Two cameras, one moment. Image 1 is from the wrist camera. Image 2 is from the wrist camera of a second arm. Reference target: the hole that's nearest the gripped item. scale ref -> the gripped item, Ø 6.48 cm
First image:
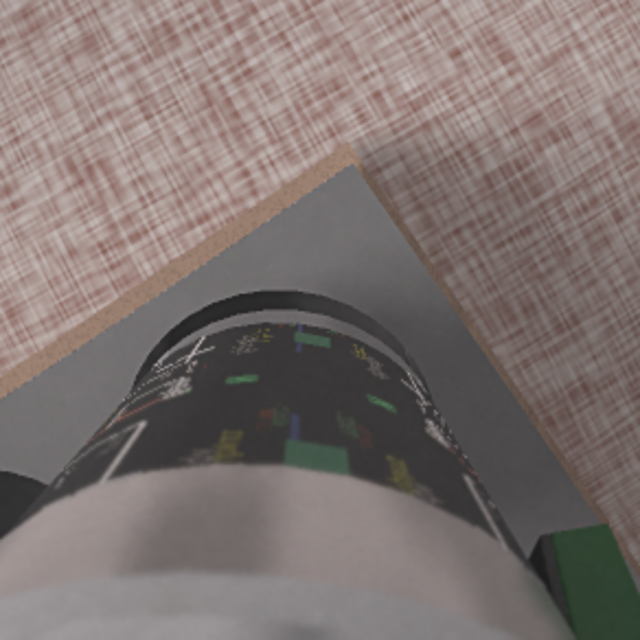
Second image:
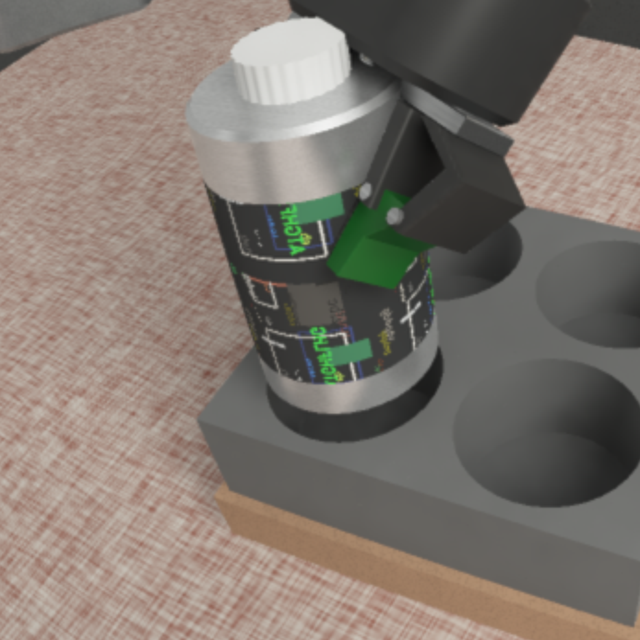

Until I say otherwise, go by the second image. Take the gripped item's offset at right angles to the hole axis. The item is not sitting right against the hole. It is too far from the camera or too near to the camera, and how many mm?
Too far from the camera, by 1.0 mm.
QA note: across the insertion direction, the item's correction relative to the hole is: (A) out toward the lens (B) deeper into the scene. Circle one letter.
A
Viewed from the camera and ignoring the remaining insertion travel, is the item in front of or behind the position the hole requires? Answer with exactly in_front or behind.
behind
